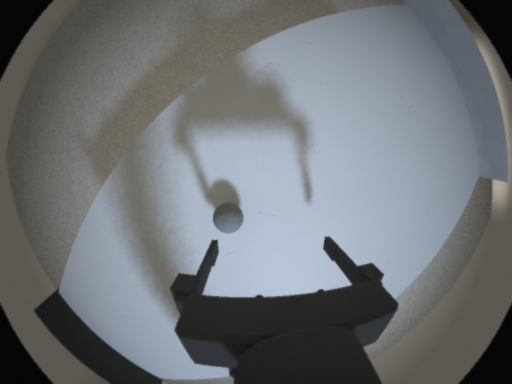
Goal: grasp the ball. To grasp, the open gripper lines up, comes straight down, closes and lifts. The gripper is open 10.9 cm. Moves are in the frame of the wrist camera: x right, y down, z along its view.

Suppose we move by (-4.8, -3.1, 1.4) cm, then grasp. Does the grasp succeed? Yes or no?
Yes
